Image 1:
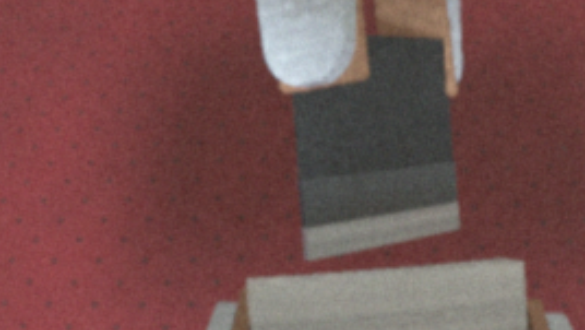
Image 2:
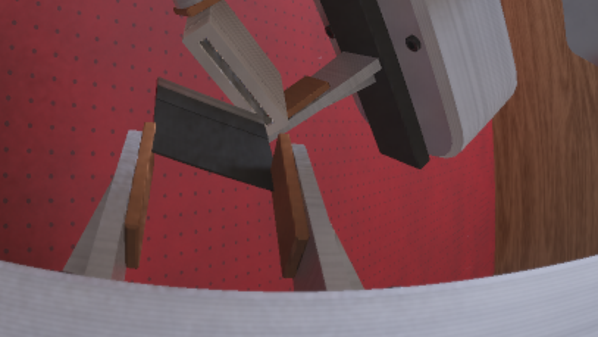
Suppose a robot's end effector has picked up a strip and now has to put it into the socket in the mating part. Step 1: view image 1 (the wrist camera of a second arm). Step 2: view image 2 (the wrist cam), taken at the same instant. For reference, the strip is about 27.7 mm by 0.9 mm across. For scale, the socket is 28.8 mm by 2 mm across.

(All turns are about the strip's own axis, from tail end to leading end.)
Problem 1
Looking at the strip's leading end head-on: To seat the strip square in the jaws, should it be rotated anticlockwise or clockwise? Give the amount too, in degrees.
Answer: 19° clockwise
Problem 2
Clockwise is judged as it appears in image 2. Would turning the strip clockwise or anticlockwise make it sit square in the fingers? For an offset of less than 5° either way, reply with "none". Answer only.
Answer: Anticlockwise
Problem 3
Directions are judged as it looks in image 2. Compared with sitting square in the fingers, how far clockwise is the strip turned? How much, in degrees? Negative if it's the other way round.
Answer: +19
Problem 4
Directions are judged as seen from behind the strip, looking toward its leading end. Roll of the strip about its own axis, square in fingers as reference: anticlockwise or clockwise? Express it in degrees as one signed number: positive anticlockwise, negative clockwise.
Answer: -19
